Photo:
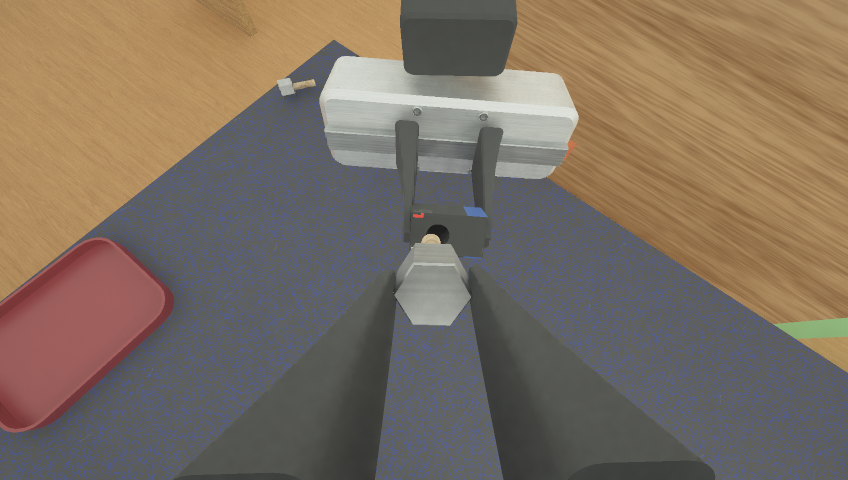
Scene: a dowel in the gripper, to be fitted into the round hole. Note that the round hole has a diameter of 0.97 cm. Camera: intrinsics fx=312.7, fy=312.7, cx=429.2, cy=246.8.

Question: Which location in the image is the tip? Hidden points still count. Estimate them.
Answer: (431, 242)

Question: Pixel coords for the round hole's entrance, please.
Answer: (437, 235)

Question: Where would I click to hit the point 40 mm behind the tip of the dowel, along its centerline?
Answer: (432, 292)

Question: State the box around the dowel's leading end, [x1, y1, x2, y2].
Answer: [421, 233, 440, 251]

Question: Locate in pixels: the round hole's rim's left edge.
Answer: (426, 236)

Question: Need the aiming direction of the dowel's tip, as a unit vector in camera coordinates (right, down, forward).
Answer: [-0.01, -0.34, 0.94]

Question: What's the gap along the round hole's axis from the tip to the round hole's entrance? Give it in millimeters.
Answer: 10 mm

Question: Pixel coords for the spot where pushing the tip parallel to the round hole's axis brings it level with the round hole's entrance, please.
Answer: (430, 235)
